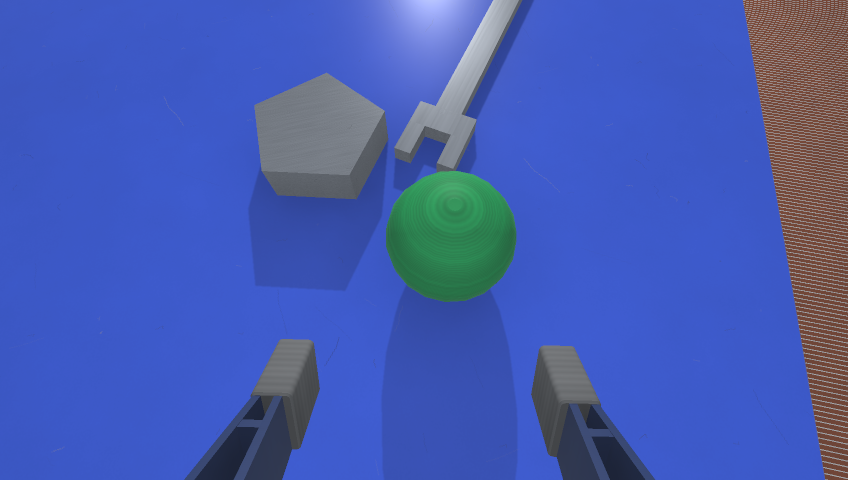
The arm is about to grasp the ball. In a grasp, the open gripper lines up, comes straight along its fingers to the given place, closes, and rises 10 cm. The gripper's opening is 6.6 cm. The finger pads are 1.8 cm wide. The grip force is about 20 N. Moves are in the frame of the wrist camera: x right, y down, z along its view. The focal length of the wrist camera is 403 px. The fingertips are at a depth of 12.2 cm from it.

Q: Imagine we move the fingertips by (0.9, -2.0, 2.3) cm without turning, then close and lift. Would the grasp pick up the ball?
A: No.

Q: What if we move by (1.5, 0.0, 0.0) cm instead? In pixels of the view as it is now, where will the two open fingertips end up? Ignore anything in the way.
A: (365, 367) and (583, 372)

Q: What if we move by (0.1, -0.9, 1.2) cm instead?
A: (331, 326) and (528, 331)

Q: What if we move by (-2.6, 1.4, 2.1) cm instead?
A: (259, 385) and (445, 390)

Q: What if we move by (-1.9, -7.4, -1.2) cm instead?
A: (234, 110) and (475, 115)
